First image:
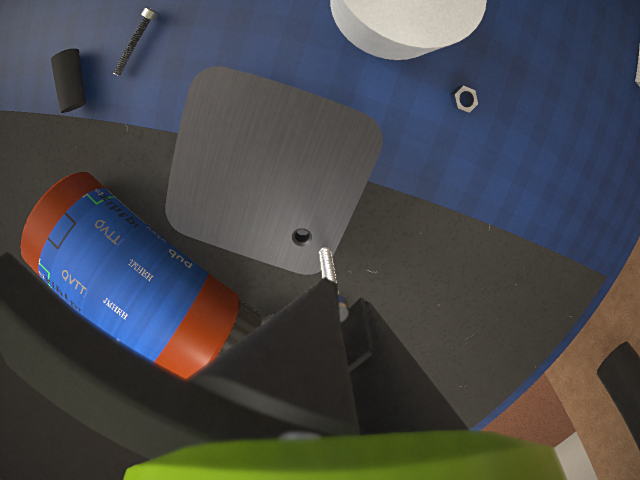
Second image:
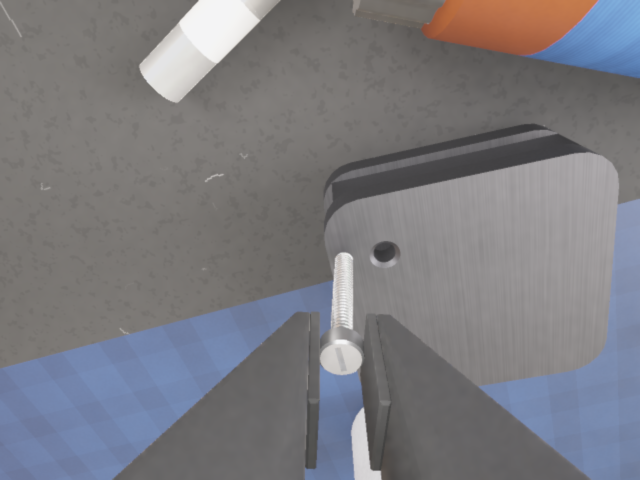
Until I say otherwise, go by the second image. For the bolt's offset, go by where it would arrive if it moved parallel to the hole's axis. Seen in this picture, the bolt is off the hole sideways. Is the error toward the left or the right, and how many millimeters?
Toward the left, 9 mm
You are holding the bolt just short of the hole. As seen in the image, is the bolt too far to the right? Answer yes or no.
No
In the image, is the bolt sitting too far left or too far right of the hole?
Left
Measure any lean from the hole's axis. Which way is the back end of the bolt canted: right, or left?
It's canted left.
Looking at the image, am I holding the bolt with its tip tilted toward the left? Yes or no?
No
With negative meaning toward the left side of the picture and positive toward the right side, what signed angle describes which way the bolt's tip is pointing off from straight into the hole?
+3.8°
